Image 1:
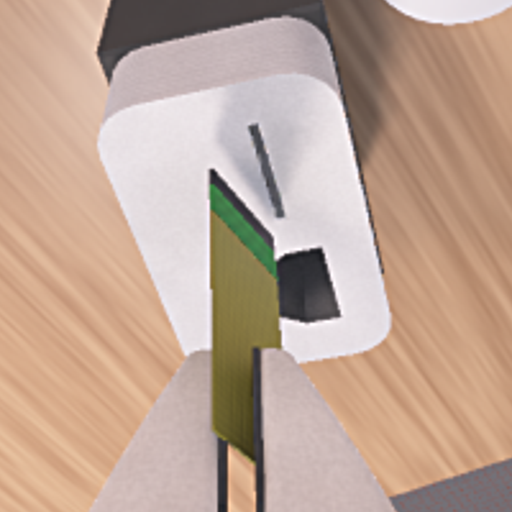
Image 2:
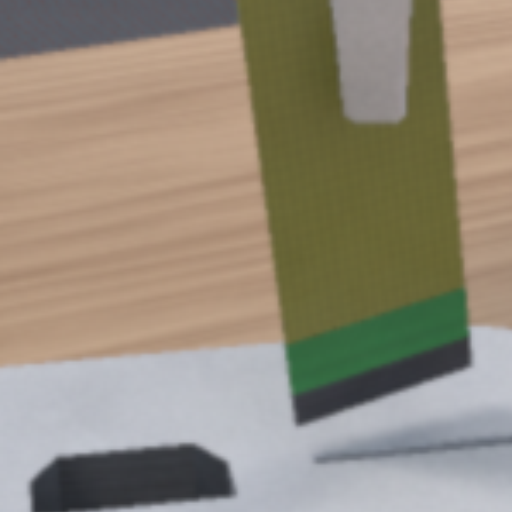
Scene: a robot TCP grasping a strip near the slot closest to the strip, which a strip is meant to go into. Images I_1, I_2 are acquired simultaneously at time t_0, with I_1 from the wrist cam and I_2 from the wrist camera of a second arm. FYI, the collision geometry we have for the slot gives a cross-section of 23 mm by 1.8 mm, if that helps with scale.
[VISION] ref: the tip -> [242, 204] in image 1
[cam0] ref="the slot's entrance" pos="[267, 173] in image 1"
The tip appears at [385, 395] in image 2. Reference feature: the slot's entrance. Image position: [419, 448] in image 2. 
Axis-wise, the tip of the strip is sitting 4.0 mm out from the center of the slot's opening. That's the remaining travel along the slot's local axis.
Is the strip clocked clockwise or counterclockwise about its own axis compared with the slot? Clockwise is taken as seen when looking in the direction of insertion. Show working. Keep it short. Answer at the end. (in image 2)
Across its tip, its midline runs from [297, 425] to [470, 365]
Matched to the slot, that would run from [288, 412] to [481, 377]
So it's rolled about 17° counterclockwise
Answer: Counterclockwise

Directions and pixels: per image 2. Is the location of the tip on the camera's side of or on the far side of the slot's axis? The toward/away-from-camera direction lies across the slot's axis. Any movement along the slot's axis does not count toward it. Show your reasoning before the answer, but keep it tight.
Image 2: tip at [385, 395], slot at [419, 448]
Image 1: tip at [242, 204], slot at [267, 173]
Let g be the gap along the axis, d the offset away from image 2's camera, and s the offset to the right in image 2
s ≈ -3.7 mm
In image 2 it looks 5.8 mm out along the axis: 0.87 g + 0.49 d = 5.8
In image 1 it looks -5.0 mm across the axis (right is positive): -1.0 d + 0.03 s = -5.0
Solving: g = 3.9 mm, d = 4.9 mm
Answer: Far side

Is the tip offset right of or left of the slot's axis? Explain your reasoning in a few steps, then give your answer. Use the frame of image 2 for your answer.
Tip at [385, 395], slot at [419, 448]
Gap along the axis ≈ 4.0 mm
Pushed straight in, it lands at [385, 426]
Its miss has a component of 34.0 px left
Scale that way ≈ 9.08 px/mm
Offset = 34.0 / 9.08 = 3.7 mm
Answer: Left

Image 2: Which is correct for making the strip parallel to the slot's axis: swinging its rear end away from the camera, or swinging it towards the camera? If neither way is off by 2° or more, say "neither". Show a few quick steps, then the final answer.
Tip at [385, 395]
30 mm back along its center line: [357, 140]
If it were straight, that would be at [385, 137]
The difference has a component of 2.0 px towards the camera
At about 3.36 px/mm, that's 2.0 / 3.36 = 0.6 mm
Its rear end leans asin(0.6 / 30) = 1° that way, so its tip points away from the camera
Answer: neither

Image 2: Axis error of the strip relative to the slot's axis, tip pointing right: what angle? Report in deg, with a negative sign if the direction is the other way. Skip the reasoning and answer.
6

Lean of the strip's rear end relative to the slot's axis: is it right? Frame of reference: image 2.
No

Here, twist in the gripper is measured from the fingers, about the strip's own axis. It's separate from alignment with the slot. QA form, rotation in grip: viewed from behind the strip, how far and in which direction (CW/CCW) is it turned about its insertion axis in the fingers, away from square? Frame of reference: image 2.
30° CCW

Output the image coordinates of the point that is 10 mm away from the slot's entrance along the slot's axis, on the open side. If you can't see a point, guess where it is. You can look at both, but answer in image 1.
[269, 210]

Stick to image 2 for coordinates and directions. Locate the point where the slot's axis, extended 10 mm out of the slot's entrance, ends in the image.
[420, 366]

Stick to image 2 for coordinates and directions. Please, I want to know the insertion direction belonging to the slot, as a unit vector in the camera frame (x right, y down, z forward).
[-0.02, 0.88, 0.47]

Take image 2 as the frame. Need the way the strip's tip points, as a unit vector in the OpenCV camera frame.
[0.07, 0.87, 0.49]

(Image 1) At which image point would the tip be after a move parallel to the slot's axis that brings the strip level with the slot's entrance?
[242, 189]
